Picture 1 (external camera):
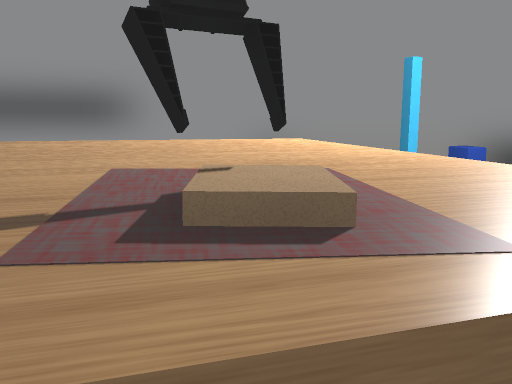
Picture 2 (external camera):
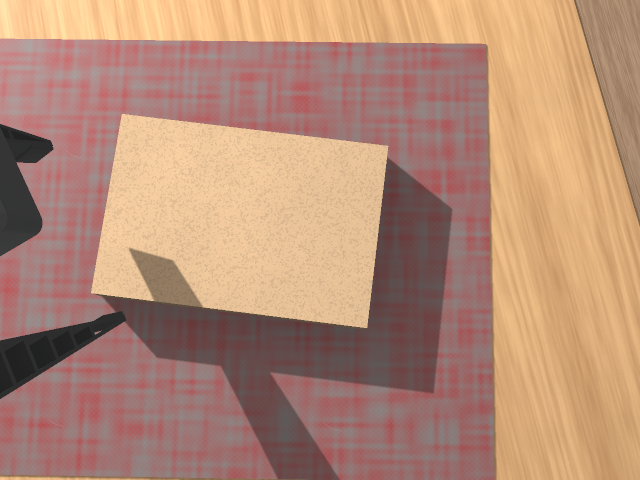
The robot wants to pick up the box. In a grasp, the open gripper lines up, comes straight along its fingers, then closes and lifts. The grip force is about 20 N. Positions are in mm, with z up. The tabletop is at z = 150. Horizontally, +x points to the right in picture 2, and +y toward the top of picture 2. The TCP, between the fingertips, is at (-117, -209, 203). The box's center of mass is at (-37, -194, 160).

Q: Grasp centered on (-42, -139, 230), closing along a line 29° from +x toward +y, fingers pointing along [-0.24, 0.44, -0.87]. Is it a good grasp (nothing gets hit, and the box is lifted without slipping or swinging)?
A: No
